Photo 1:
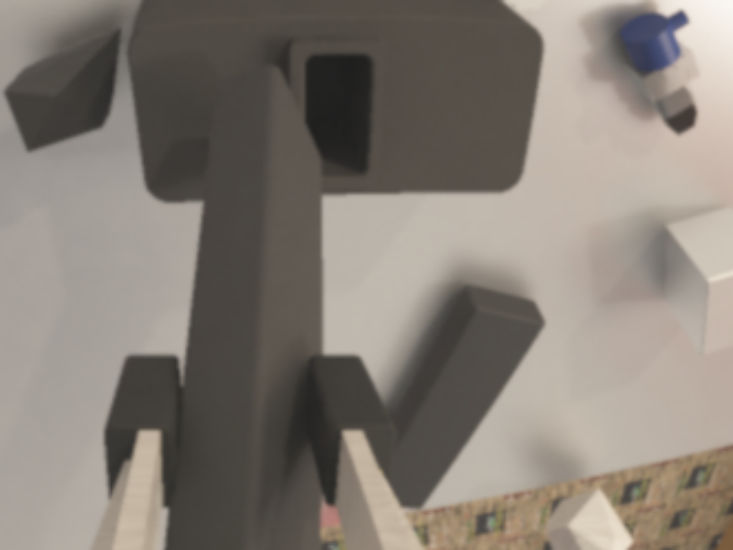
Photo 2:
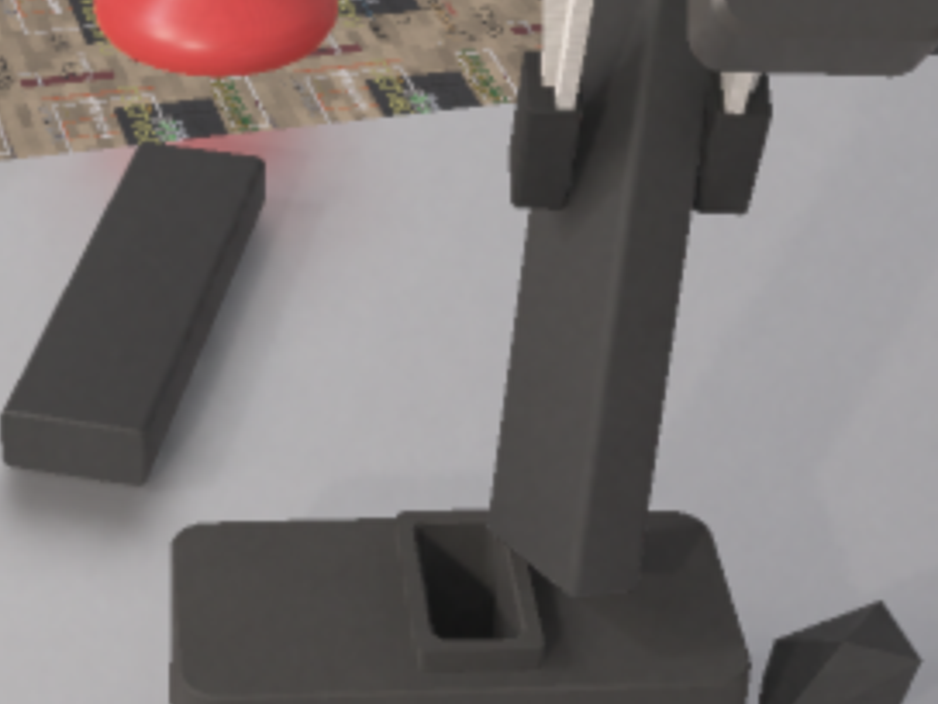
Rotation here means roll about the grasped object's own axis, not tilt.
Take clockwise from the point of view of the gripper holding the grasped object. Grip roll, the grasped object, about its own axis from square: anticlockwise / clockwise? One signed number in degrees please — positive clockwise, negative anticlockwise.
-24
